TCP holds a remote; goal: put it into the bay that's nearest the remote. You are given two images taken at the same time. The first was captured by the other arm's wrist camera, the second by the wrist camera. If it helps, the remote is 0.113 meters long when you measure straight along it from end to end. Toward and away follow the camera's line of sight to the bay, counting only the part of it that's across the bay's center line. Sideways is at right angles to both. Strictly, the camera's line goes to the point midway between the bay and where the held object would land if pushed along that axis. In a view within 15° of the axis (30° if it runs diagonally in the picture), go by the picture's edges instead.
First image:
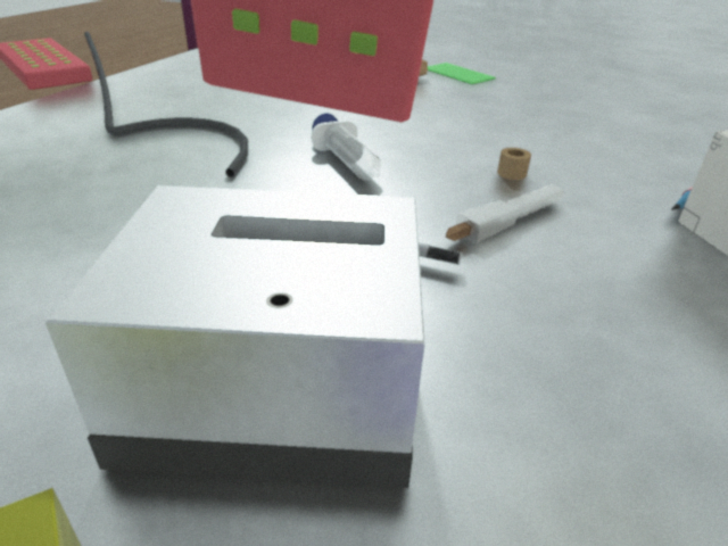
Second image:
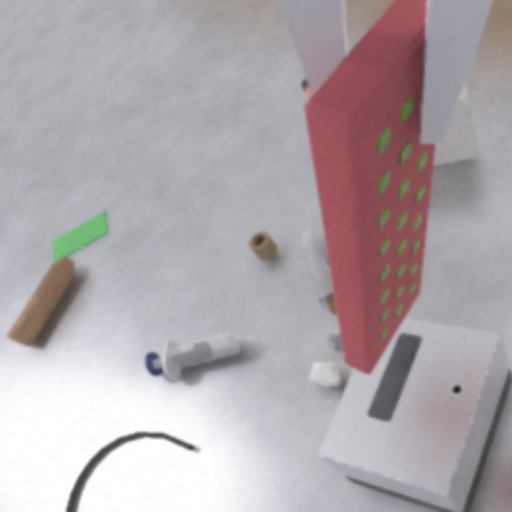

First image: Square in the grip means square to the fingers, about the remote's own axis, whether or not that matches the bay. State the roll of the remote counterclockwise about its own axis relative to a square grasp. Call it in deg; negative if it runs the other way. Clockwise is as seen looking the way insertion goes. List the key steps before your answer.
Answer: Across its leading end, its midline runs from (216, 73) to (405, 110)
Square in the fingers, that would run from (211, 101) to (400, 83)
So it's rolled about 28° clockwise
=> -28
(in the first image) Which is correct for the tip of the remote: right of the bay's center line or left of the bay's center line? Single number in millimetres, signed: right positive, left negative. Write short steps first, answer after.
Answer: Leading end at (310, 91), bay at (300, 229)
Gap along the axis ≈ 38.8 mm
Pushed straight in, it lands at (314, 240)
Its miss has a component of 13.9 px right
Scale that way ≈ 3.76 px/mm
Offset = 13.9 / 3.76 = 3.7 mm
=> +3.7
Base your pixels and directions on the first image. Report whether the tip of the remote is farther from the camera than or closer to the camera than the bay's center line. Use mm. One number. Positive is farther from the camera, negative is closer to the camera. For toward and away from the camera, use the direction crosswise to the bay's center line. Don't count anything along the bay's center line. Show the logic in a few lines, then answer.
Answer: The first image: leading end at (310, 91), bay at (300, 229)
The second image: leading end at (383, 327), bay at (395, 375)
Let g be the gap along the axis, d the offset away from the first image's camera, and s the offset to the right in the first image
s ≈ 3.7 mm
In the first image it looks 30.5 mm out along the axis: 0.86 g + 0.5 d - 0.01 s = 30.5
In the second image it looks 6.9 mm across the axis (right is positive): -0.75 d + 0.66 s = 6.9
Solving: g = 39.0 mm, d = -5.9 mm
=> -5.9
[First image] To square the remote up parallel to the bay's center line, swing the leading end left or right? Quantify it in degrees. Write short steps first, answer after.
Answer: Leading end at (310, 91)
10 mm back along its center line: (311, 49)
If it were straight, that would be at (309, 44)
The difference has a component of 1.9 px right
At about 4.78 px/mm, that's 1.9 / 4.78 = 0.4 mm
Its upper end leans asin(0.4 / 10) = 2° that way, so its leading end points left
=> right, 2 deg
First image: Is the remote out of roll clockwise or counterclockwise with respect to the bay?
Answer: clockwise
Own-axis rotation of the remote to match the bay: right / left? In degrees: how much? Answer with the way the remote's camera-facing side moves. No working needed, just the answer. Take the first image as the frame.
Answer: right, 6 deg
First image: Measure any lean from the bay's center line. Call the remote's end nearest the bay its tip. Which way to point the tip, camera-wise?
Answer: Toward the camera.
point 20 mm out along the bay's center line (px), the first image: (297, 160)
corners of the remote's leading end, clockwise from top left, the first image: (223, 62), (408, 98), (402, 123), (209, 85)
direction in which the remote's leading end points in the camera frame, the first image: [-0.10, 0.61, 0.78]
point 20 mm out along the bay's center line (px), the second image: (382, 355)
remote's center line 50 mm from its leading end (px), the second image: (382, 246)
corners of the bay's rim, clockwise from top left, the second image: (400, 332), (423, 336), (390, 422), (365, 416)
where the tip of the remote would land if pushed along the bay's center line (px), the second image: (408, 369)
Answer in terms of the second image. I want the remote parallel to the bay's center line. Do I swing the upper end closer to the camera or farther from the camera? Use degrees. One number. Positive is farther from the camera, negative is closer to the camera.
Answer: +10
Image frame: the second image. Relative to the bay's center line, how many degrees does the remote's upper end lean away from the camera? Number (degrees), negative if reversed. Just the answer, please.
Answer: -10
